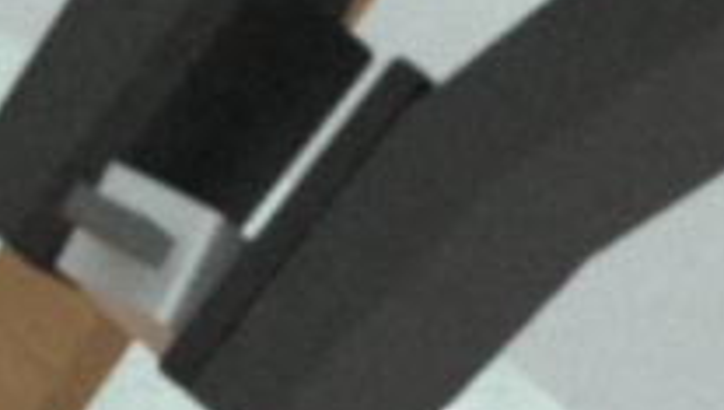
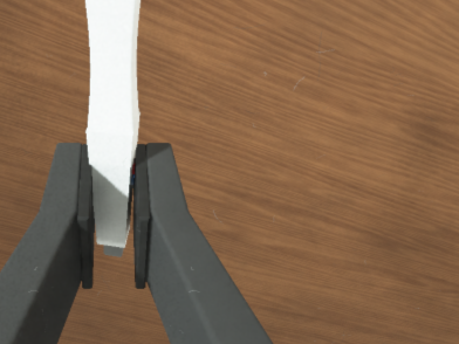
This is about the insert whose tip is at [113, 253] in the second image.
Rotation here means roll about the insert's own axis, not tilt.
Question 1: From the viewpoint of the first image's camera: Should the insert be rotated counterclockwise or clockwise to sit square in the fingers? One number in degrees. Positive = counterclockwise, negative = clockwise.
-11

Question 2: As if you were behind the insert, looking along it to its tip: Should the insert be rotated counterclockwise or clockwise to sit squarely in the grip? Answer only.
counterclockwise

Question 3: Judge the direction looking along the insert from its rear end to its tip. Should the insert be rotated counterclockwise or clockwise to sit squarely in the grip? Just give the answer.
counterclockwise

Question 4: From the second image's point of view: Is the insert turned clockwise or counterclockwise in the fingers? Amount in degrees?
clockwise, 11 degrees
